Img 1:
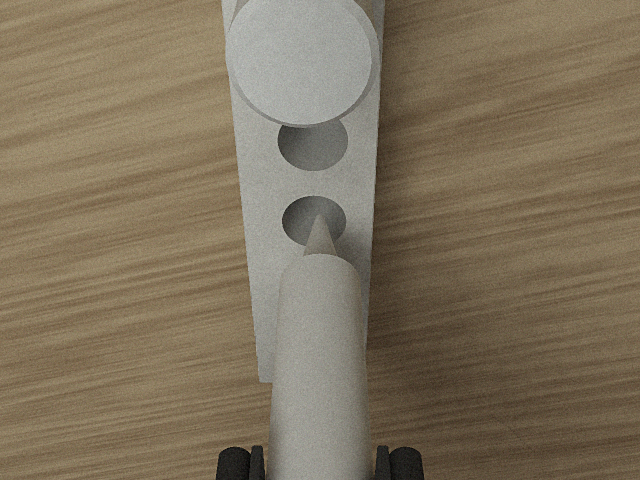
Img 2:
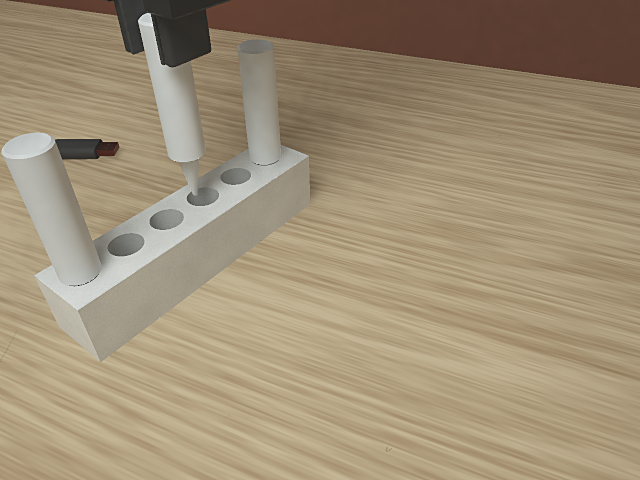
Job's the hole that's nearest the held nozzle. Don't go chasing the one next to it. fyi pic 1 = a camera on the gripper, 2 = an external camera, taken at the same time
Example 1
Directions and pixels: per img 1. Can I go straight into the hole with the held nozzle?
No. Shift the held nozzle 3 mm further from the camera. Then push it straight in.
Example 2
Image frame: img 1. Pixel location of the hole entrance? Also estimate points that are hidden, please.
(314, 222)
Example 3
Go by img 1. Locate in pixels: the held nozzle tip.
(320, 218)
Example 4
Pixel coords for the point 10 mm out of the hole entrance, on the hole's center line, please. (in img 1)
(313, 246)
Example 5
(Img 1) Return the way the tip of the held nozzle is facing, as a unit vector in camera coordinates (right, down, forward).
[0.00, -0.63, 0.78]
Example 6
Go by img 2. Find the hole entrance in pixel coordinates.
(202, 196)
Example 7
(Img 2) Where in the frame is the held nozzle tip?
(195, 194)
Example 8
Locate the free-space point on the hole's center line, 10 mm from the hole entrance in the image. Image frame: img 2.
(199, 180)
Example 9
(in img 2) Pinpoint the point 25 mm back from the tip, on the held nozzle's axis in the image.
(186, 151)
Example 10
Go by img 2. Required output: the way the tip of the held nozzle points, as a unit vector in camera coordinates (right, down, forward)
[0.02, 0.76, 0.64]
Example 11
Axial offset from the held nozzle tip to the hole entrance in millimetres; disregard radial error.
3 mm
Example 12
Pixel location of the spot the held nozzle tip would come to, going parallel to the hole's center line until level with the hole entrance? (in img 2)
(196, 198)
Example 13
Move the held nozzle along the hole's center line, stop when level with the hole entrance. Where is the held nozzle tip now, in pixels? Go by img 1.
(320, 211)
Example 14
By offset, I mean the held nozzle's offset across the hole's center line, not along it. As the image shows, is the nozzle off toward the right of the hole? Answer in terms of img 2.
No
